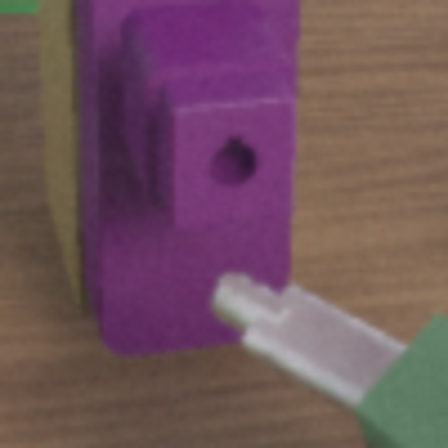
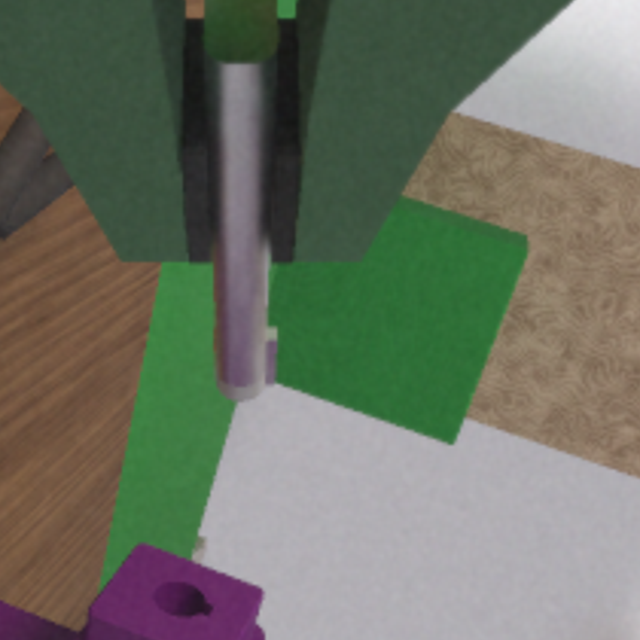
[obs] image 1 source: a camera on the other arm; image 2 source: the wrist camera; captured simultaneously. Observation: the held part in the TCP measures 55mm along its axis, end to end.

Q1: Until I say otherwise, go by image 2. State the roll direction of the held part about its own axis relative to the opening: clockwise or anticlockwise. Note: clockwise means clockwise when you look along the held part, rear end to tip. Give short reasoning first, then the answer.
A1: Across its tip, its midline runs from [211, 380] to [270, 380]
Matched to the opening, that would run from [213, 370] to [268, 390]
So it's rolled about 22° anticlockwise
Final answer: Anticlockwise
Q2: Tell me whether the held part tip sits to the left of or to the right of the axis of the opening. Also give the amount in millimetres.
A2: 1.4 mm right
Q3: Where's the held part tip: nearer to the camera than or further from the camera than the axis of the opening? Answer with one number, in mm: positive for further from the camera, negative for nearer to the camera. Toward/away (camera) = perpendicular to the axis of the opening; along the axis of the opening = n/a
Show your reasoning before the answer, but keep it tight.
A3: Image 2: tip at [240, 380], opening at [180, 598]
Image 1: tip at [229, 296], opening at [233, 165]
Let g be the gap along the axis, d the offset away from image 2's camera, and s the offset to the right in image 2
s ≈ 1.4 mm
In image 2 it looks 28.8 mm out along the axis: 0.76 g + 0.65 d = 28.8
In image 1 it looks -7.5 mm across the axis (right is positive): -0.99 d + 0.15 s = -7.5
Solving: g = 31.2 mm, d = 7.8 mm
Final answer: 7.8
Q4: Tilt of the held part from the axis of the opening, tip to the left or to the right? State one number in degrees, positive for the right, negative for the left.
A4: 7
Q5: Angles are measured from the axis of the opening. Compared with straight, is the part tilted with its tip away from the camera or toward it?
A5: It's tilted with its tip away from the camera.
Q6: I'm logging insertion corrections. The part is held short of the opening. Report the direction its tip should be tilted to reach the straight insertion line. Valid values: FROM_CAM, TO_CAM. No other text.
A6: TO_CAM
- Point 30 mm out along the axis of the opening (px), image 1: [285, 280]
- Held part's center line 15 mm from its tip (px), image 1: [314, 345]
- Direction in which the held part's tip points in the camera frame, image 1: [-0.73, -0.37, 0.57]
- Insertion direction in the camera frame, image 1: [-0.24, -0.51, 0.82]
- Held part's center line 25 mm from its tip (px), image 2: [240, 257]
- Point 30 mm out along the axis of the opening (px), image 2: [221, 416]
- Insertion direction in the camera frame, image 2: [-0.20, 0.78, 0.59]
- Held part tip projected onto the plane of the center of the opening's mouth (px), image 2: [197, 567]
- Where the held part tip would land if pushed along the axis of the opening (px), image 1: [180, 173]
